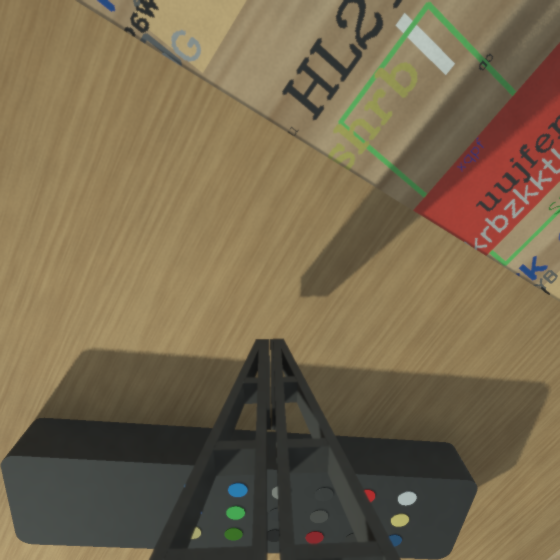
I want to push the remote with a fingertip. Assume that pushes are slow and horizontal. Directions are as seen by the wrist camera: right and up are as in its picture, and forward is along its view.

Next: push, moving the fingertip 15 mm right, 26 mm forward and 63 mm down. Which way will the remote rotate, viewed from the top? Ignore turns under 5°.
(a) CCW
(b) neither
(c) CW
c
